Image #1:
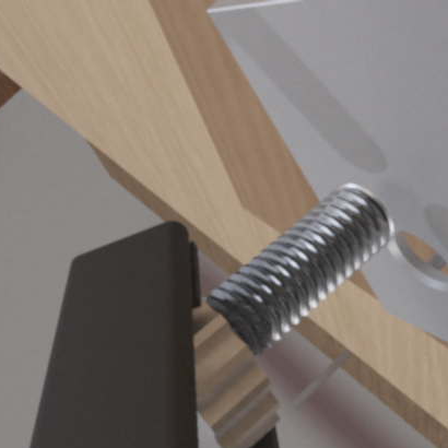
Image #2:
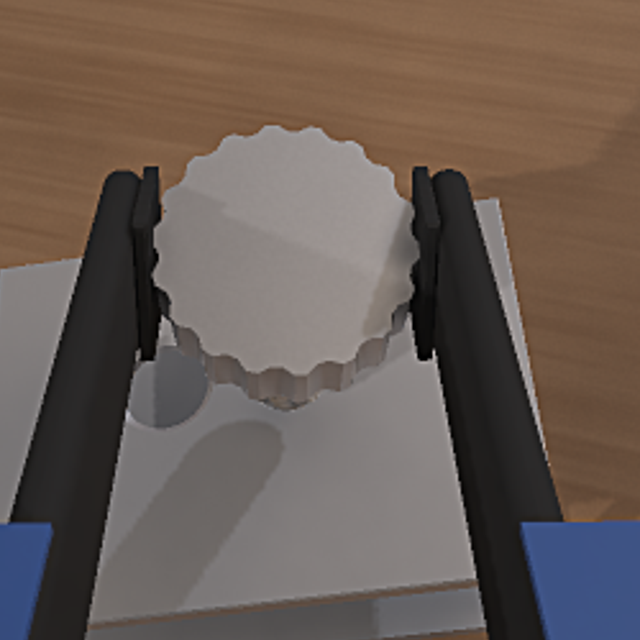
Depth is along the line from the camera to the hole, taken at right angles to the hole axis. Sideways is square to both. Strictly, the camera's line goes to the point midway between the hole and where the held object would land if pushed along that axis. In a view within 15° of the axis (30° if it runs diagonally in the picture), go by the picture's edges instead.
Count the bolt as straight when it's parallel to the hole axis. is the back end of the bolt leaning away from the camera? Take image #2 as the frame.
no
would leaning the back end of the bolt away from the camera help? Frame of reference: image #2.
yes
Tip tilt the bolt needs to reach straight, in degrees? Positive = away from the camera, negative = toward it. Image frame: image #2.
-11°
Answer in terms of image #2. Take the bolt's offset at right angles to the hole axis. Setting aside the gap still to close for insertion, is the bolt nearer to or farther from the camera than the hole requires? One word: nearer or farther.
nearer
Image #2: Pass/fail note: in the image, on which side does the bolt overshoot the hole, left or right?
Right
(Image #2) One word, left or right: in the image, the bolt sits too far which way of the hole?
right
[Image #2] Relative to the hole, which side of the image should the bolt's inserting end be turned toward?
Right
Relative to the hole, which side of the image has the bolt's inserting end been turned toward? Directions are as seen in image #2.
Left
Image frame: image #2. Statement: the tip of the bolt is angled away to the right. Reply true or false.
false
